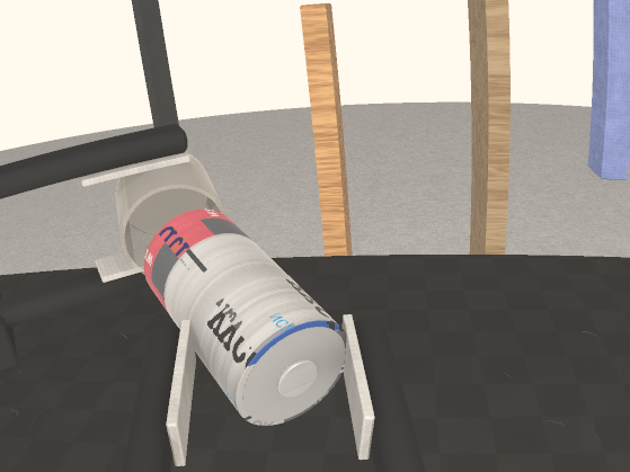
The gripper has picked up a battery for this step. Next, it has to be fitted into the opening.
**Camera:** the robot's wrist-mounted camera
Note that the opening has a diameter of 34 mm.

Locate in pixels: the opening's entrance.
[175, 234]

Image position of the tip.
[192, 255]

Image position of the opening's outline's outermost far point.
[187, 274]

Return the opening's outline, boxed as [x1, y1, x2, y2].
[124, 188, 224, 277]

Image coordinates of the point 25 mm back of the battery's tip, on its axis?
[228, 298]

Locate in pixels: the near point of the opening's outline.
[161, 191]

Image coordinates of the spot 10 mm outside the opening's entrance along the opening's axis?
[179, 249]

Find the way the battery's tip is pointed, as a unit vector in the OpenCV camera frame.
[-0.52, -0.60, 0.61]

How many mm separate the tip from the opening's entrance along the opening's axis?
14.9 mm

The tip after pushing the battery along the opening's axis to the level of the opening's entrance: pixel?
[185, 233]

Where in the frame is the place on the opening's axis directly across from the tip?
[181, 256]

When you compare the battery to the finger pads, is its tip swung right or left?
Left

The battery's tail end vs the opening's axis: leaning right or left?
Right

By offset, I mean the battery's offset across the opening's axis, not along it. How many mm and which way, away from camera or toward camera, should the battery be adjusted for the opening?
0.8 mm toward the camera.

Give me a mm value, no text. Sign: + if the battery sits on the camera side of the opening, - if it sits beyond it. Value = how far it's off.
-0.8

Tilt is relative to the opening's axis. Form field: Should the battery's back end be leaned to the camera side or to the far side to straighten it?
The back end should be leaned 5° to the camera side.

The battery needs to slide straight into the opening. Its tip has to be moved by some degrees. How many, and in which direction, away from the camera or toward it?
5 degrees, away from the camera.

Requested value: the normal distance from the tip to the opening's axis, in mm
3.5
